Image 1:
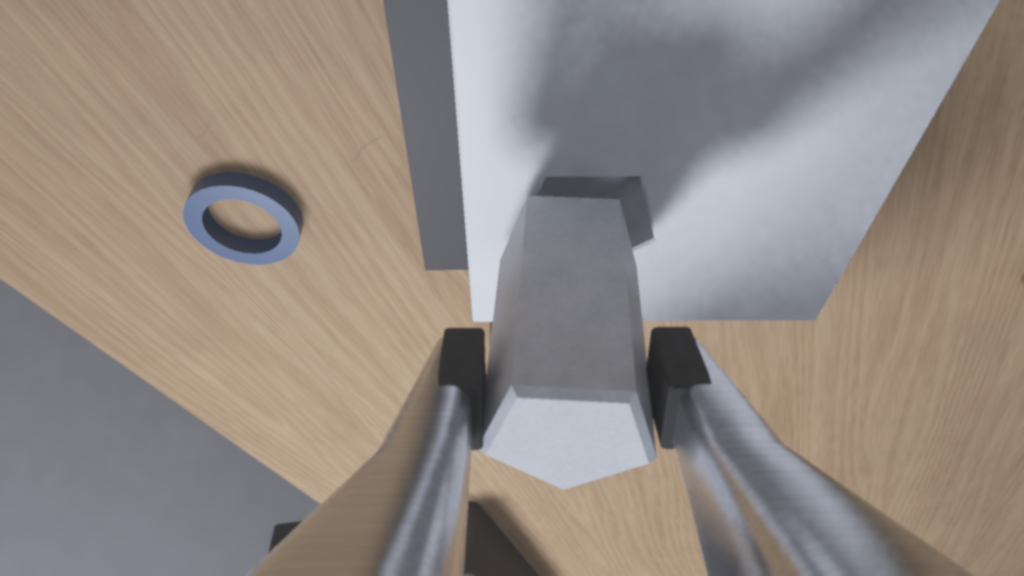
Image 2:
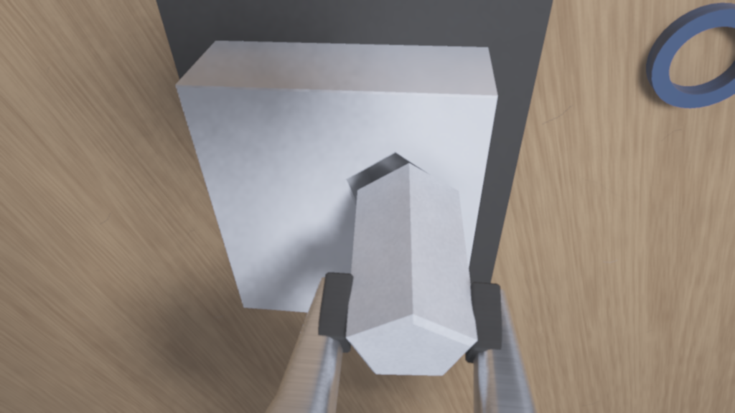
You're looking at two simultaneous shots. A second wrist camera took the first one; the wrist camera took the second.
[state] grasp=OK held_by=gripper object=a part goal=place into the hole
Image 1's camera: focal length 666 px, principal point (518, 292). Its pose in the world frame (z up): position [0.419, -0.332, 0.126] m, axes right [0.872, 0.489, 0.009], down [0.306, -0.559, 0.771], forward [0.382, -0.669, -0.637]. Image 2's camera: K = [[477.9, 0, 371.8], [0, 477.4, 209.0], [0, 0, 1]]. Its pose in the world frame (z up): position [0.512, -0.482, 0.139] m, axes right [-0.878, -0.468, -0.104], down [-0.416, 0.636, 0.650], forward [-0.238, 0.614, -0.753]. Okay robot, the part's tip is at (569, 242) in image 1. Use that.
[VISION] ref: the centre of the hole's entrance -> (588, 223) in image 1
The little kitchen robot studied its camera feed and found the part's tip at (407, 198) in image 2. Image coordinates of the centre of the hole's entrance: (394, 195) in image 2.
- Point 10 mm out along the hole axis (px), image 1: (592, 262)
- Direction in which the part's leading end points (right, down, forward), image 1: [0.06, -0.69, 0.72]
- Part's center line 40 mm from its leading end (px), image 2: (410, 330)
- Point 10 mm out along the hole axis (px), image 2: (391, 219)
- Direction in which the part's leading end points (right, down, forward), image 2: [0.03, -0.73, 0.68]
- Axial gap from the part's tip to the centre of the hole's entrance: 3.2 mm
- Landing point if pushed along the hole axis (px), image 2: (408, 191)
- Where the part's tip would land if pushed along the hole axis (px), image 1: (568, 230)
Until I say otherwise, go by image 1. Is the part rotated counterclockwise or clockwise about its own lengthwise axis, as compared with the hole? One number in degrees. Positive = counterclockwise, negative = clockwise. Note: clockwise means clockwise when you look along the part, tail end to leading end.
0
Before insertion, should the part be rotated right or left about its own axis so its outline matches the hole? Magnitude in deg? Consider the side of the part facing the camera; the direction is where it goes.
0°
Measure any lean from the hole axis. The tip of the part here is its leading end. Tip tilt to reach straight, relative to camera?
7° toward the camera.
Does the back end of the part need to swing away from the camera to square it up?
Yes
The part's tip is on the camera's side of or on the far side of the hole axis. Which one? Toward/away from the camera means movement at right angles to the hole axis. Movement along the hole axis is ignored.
Far side
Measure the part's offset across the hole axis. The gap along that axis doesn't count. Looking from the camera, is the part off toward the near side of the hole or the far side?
Far side
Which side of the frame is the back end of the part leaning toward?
Left
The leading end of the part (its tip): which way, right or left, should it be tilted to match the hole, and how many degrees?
Left, 3°
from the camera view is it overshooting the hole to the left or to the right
to the left
